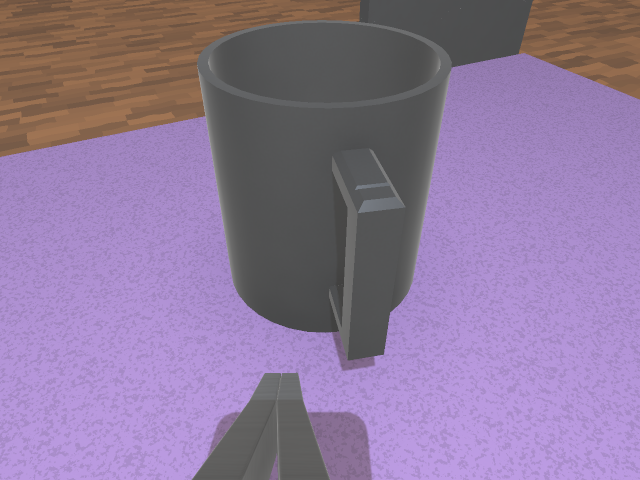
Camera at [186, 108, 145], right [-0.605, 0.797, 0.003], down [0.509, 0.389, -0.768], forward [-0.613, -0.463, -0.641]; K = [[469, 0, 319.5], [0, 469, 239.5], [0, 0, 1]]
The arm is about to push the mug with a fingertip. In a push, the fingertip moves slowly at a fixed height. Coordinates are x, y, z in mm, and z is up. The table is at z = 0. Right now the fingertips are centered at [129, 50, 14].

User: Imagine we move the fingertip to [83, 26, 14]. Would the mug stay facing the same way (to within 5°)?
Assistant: Yes
